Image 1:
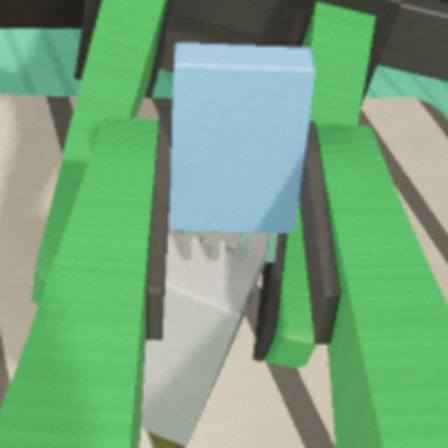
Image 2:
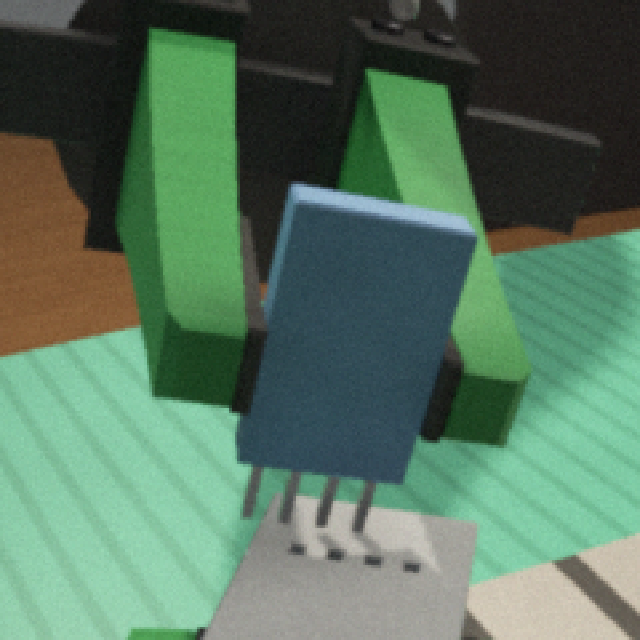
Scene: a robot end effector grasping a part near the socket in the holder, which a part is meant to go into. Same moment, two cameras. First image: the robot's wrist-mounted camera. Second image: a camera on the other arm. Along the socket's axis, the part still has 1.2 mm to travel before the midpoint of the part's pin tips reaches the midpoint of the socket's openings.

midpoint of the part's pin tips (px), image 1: (228, 258)
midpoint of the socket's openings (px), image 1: (194, 234)
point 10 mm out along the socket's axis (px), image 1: (210, 181)
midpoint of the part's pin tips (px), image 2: (301, 522)
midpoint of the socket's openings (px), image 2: (353, 557)
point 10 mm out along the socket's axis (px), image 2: (361, 459)
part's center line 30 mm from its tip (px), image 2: (382, 217)
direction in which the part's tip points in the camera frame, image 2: [-0.22, 0.84, 0.49]
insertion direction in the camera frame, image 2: [-0.05, 0.89, 0.46]
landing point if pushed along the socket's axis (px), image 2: (301, 533)
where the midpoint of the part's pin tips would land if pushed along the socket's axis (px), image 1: (226, 263)
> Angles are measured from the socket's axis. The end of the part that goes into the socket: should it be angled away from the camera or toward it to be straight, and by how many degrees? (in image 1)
Away from the camera, 2°
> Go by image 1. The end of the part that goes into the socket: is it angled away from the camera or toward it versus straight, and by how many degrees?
Toward the camera, 2°
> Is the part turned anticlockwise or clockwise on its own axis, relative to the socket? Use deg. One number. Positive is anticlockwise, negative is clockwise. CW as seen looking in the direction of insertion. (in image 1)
19
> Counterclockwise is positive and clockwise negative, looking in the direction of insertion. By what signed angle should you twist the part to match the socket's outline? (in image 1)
-19°
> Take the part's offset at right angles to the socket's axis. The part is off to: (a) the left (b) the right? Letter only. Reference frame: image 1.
b
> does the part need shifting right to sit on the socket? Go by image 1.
no
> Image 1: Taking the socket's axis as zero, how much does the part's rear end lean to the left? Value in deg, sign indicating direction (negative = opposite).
10
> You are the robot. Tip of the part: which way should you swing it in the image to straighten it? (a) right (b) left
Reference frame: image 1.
b
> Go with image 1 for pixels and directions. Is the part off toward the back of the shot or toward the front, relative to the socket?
Toward the front
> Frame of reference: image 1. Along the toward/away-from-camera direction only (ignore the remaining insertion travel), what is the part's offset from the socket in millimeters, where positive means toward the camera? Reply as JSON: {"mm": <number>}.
{"mm": 3}
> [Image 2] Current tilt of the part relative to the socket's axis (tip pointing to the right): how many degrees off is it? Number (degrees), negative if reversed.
-10
